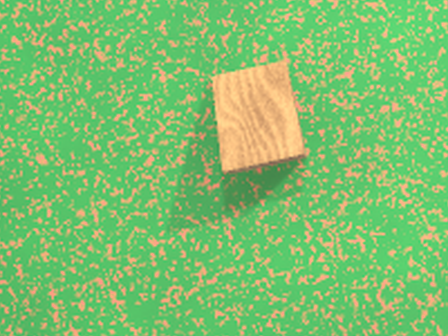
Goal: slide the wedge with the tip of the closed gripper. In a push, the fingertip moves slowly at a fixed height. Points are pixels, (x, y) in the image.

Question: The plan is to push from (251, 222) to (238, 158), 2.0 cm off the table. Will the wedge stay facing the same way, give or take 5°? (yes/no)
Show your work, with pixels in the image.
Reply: In the image, it goes mostly up.
The center of mass is at (260, 127). Projected to the push's height, it's at (256, 125).
The push's line passes left of the center of mass.
Pushing up, left of the center of mass, turns it clockwise.
Answer: no
